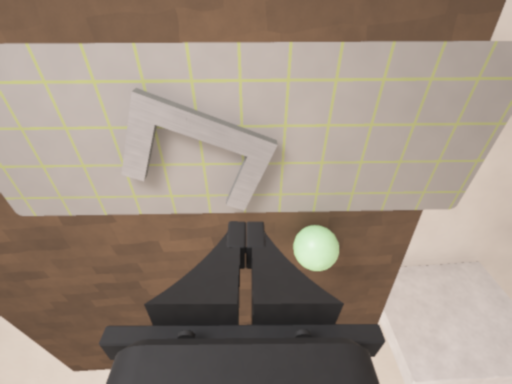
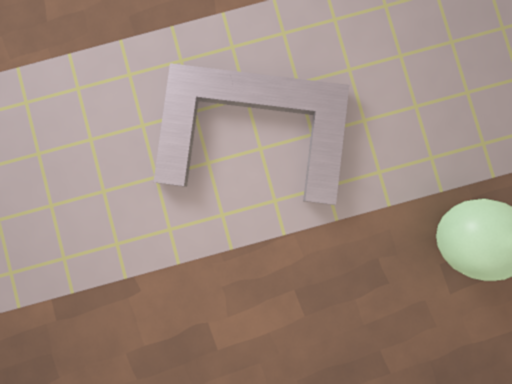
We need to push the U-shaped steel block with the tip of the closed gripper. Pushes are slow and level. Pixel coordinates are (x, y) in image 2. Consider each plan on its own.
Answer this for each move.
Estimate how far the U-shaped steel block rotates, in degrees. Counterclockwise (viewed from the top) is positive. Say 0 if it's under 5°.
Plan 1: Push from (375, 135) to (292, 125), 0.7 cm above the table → 0
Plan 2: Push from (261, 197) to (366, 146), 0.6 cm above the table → 30
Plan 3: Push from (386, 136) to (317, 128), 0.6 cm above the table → 0
